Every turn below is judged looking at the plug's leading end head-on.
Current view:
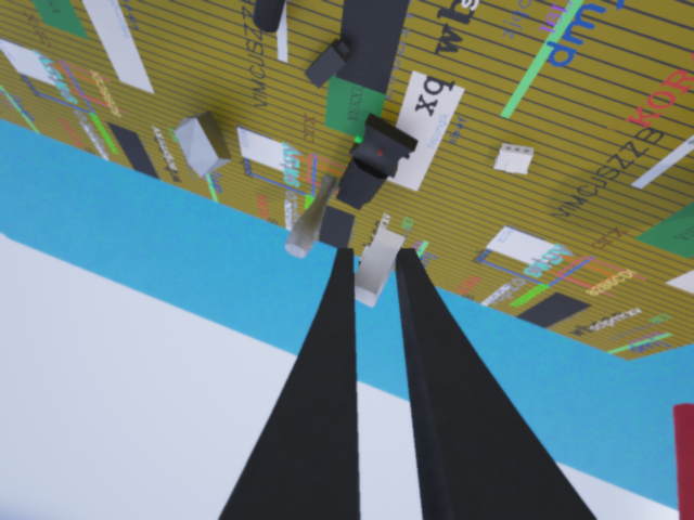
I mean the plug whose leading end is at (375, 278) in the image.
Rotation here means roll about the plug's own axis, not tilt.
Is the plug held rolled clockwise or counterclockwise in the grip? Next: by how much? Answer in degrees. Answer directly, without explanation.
Counterclockwise, 27 deg
